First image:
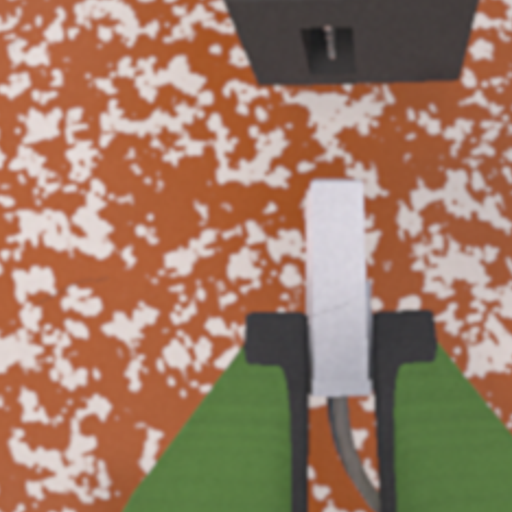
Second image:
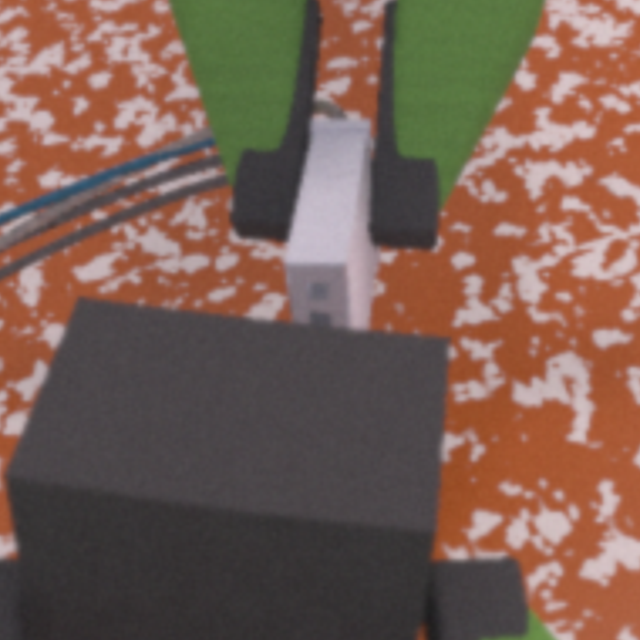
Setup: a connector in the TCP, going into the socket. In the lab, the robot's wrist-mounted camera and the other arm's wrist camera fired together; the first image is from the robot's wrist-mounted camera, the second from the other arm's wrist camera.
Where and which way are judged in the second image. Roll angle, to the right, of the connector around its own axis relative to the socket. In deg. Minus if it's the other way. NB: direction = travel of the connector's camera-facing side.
-7

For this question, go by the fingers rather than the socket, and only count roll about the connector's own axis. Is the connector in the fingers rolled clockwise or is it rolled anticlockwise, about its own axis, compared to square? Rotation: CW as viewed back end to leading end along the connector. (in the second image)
Clockwise

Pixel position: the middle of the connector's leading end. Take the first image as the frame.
(332, 193)

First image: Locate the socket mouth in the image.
(330, 52)

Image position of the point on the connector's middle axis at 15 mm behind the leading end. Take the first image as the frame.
(333, 298)

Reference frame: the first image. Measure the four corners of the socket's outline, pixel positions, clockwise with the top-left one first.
(299, 28), (352, 26), (356, 74), (310, 75)

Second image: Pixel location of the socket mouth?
(297, 475)

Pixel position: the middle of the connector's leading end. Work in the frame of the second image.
(322, 334)

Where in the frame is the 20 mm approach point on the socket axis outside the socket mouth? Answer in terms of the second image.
(321, 344)

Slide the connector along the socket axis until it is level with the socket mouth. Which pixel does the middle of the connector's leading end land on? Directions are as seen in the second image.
(296, 475)

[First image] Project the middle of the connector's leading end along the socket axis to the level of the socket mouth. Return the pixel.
(330, 52)

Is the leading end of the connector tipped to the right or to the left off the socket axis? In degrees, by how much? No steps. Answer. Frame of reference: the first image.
0 degrees
